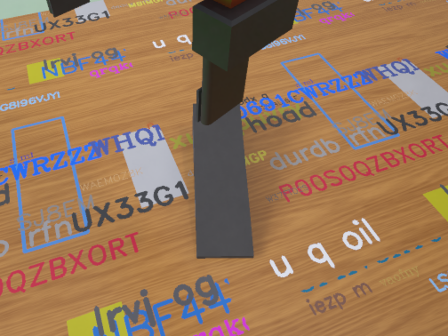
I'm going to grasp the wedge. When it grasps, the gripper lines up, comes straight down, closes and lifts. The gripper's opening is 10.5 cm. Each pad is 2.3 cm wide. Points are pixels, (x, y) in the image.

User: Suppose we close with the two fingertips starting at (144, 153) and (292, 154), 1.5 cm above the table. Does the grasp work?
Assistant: Yes.
